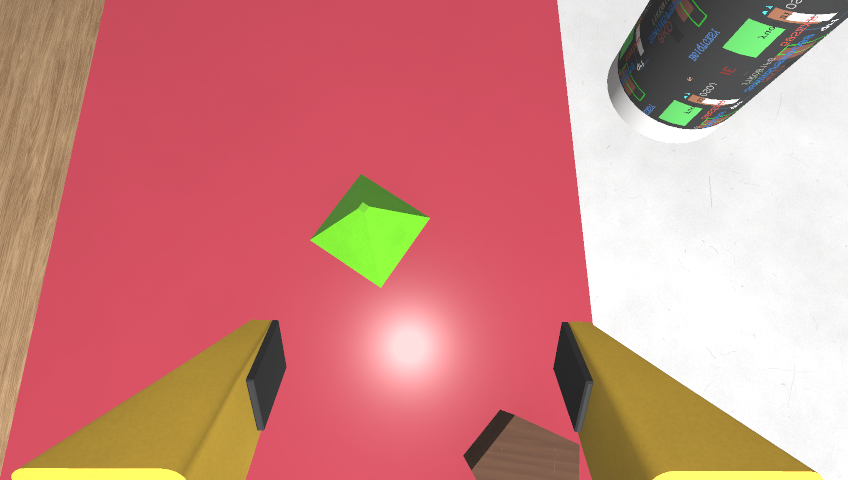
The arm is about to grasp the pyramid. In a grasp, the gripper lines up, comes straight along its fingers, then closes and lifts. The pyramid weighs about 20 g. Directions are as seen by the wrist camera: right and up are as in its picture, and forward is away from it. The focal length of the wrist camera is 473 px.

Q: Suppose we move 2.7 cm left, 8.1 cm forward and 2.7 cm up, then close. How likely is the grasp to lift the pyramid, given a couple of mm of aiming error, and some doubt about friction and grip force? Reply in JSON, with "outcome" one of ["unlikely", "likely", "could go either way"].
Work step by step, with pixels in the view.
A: Open fingertips: (277, 243) and (447, 245)
Their height above the table: 2.5 cm
Way in: clear.
Between the pads: nothing. They close 0.5 cm short of it.
Answer: {"outcome": "unlikely"}

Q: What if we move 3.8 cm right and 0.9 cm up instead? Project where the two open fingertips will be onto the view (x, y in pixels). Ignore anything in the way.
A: (419, 310) and (692, 312)

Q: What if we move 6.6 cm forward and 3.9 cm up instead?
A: (329, 216) and (512, 217)

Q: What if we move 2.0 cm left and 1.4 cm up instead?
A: (211, 294) and (485, 295)
